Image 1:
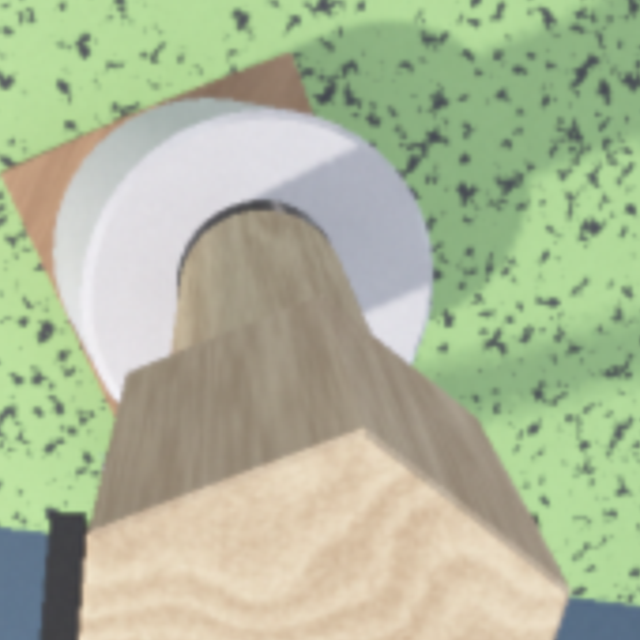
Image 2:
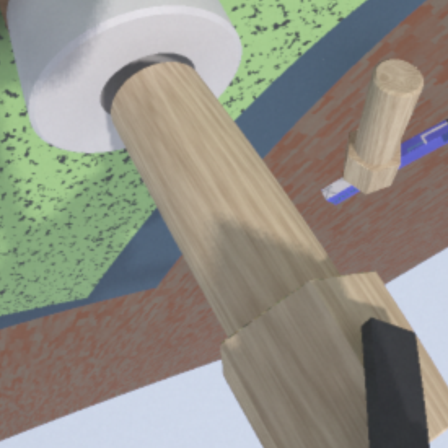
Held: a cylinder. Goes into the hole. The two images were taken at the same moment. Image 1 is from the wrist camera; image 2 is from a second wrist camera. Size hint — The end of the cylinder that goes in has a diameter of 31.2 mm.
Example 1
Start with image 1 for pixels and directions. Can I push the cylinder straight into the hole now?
No. Swing the cylinder's tail end 14° right and 2° up in the image, pivoting on its tip. Shift the cylinder 1.1 mm right. Then push it straight in.
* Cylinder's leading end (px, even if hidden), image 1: [262, 288]
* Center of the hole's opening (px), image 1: [258, 281]
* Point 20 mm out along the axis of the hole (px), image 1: [289, 304]
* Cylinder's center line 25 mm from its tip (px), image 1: [267, 325]
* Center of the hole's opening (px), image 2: [148, 86]
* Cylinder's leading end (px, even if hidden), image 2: [155, 98]
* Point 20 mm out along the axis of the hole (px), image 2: [167, 132]
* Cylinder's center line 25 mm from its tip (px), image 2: [185, 145]
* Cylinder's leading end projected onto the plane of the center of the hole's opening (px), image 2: [149, 84]
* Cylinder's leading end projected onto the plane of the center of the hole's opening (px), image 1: [253, 281]

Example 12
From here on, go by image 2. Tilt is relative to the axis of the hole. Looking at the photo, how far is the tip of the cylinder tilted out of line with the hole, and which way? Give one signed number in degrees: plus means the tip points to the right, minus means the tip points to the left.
-6°
